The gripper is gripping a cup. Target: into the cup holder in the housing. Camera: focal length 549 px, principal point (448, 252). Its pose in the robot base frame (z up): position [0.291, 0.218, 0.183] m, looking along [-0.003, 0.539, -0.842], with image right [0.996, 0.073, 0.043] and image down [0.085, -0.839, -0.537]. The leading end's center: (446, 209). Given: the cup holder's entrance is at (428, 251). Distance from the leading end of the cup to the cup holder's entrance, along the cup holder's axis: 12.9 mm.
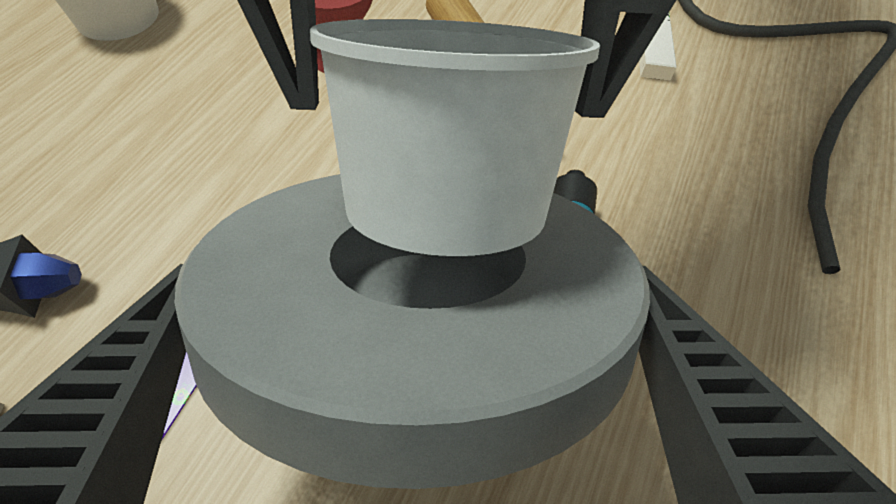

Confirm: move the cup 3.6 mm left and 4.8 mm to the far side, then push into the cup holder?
Not yet. Tilt the cup's back end 2° to the near side, pivoting on its leading end. Then make that move, and push it straight in.
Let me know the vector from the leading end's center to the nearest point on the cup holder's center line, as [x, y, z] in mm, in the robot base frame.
[-3.8, 4.0, -2.3]
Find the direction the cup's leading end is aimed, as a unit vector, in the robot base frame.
[0.02, -0.50, -0.87]
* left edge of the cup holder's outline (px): (331, 249)
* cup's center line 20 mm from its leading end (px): (451, 112)
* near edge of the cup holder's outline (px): (425, 308)
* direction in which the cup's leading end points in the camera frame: [-0.05, 0.88, 0.46]
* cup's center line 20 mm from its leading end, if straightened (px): (449, 113)
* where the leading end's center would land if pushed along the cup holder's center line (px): (444, 262)
